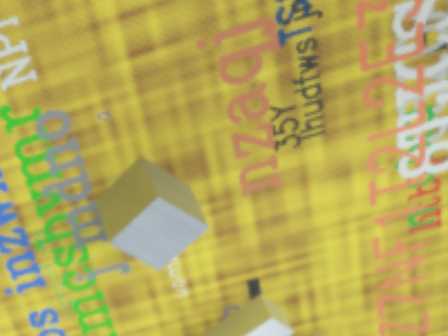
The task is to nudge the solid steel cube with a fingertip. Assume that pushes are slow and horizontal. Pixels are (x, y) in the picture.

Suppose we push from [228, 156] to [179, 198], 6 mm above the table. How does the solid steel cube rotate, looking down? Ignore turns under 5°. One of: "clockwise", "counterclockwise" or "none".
clockwise
